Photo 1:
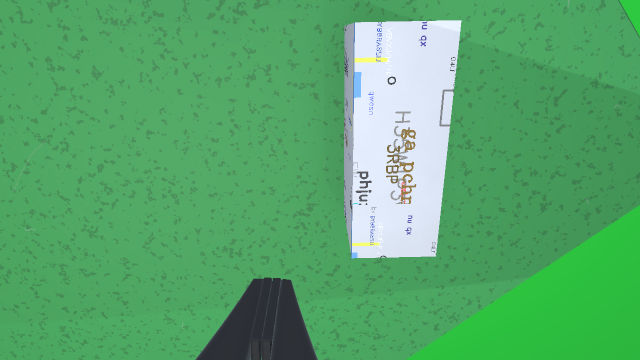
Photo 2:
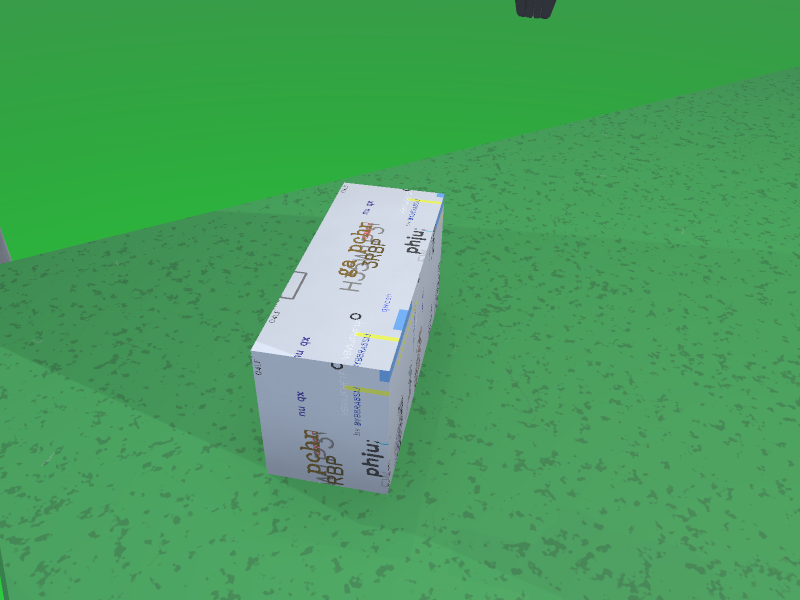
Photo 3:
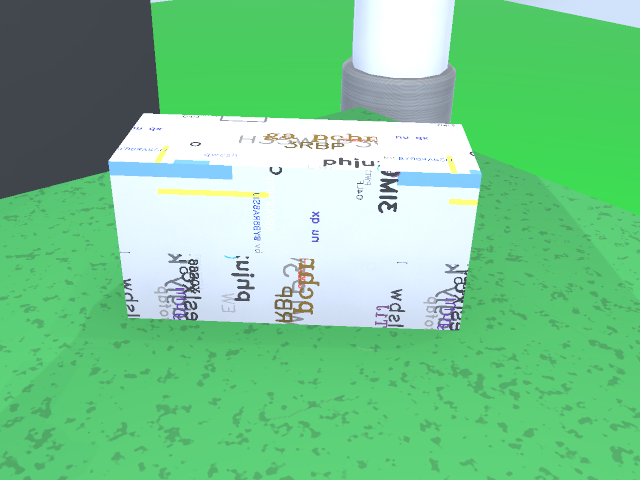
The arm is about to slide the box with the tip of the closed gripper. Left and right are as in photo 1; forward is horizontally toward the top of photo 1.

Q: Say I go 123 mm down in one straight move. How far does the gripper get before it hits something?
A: All the way
